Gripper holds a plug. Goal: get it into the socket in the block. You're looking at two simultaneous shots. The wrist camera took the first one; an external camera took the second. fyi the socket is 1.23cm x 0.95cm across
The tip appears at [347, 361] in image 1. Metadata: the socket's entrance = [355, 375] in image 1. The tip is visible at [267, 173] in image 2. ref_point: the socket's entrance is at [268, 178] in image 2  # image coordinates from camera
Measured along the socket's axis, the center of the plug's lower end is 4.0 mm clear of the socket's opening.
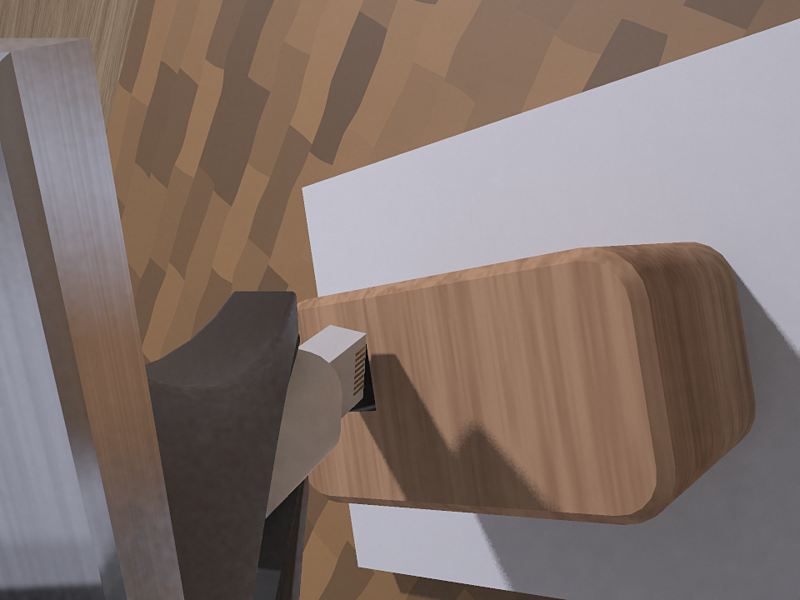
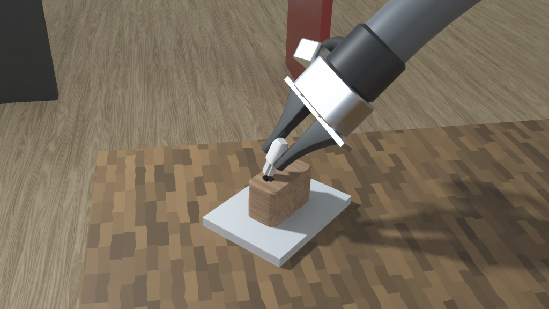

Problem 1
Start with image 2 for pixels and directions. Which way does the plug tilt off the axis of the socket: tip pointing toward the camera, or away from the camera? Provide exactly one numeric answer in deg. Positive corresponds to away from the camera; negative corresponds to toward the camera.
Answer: -1

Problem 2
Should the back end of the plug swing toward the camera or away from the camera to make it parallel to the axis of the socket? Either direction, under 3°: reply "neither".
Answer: neither

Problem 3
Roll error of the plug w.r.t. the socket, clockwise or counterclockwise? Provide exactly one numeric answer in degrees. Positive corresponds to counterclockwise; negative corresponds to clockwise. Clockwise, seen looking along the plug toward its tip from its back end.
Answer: -22

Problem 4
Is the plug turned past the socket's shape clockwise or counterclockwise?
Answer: clockwise

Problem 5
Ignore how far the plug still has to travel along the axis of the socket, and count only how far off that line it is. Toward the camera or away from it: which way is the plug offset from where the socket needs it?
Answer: Away

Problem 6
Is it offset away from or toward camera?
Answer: Away

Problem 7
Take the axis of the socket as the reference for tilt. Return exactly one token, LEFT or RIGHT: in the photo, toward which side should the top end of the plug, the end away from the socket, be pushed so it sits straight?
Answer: LEFT
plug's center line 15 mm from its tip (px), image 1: [300, 399]
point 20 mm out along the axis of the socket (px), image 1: [264, 397]
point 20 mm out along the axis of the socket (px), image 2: [269, 161]
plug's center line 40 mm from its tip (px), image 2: [282, 141]
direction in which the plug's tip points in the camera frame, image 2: [-0.37, 0.80, 0.47]
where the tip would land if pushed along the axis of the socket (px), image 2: [267, 176]
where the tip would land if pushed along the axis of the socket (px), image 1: [363, 357]

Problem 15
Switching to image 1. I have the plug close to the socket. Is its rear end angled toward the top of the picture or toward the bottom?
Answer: Bottom

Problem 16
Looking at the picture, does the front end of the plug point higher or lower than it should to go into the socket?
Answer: higher
